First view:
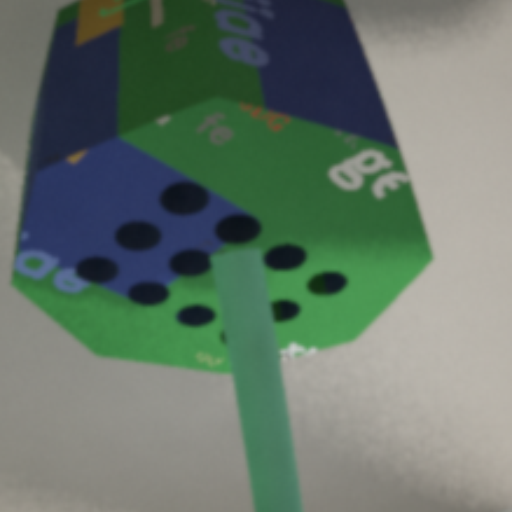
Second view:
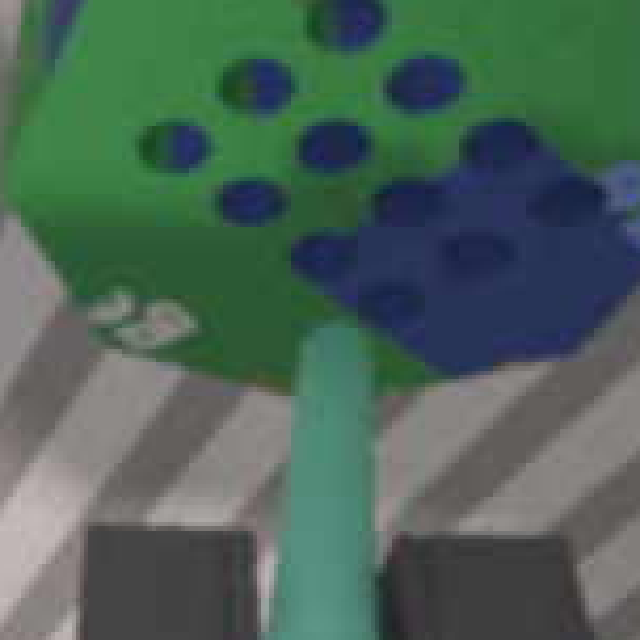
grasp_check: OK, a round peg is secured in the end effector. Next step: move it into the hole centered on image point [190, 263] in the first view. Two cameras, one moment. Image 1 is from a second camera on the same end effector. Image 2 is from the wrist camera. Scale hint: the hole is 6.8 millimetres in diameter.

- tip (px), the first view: (235, 253)
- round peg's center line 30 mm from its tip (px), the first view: (274, 479)
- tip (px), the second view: (335, 355)
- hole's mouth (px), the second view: (406, 203)
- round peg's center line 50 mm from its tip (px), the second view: (323, 603)
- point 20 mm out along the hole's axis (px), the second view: (432, 371)
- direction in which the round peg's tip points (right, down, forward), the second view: [0.26, -0.22, 0.94]
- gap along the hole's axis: 8.4 mm
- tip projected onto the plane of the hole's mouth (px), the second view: (329, 289)
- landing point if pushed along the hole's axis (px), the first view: (230, 206)
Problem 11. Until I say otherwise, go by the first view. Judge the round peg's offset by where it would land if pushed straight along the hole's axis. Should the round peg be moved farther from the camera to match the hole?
Yes
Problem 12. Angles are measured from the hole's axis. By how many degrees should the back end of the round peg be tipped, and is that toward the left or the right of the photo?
6°, toward the left.
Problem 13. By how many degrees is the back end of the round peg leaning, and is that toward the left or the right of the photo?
6°, toward the right.
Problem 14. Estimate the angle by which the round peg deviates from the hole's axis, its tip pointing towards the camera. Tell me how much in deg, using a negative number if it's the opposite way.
32
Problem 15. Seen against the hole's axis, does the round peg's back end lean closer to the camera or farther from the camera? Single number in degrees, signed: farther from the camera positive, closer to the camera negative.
32
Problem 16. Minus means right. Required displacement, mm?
6.3 mm
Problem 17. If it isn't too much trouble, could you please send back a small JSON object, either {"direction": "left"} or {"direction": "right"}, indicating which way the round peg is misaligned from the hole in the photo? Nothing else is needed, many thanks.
{"direction": "right"}
